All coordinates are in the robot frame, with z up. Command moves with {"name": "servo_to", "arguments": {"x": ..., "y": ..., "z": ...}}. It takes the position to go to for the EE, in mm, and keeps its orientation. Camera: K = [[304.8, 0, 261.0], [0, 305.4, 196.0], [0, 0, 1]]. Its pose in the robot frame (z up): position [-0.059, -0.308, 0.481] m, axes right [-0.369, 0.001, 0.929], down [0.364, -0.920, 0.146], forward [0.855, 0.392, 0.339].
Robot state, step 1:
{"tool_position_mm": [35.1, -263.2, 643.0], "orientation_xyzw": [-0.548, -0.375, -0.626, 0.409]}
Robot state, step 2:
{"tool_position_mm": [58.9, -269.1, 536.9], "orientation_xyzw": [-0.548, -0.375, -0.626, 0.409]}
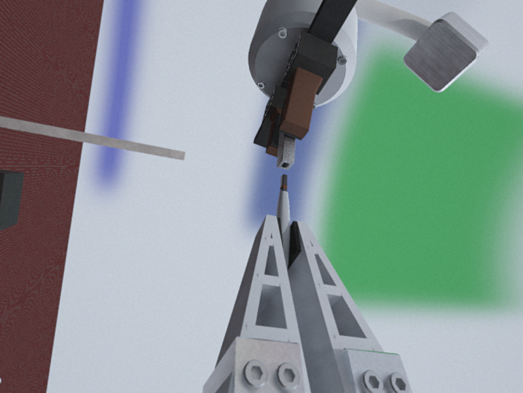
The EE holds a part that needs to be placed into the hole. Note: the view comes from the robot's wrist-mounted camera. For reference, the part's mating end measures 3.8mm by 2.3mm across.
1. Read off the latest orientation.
[-0.548, -0.375, -0.626, 0.409]
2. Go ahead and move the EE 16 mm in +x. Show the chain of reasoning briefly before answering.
Now at [58.9, -269.1, 536.9]
Move by [16.0, 0.0, 0.0]
x: 58.9 + 16.0 = 74.9
y: -269.1 + 0.0 = -269.1
z: 536.9 + 0.0 = 536.9
Final answer: {"name": "servo_to", "arguments": {"x": 74.9, "y": -269.1, "z": 536.9}}
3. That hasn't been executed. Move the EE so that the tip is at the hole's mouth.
{"name": "servo_to", "arguments": {"x": 52.5, "y": -267.0, "z": 534.5}}
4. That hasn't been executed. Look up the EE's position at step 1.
[35.1, -263.2, 643.0]
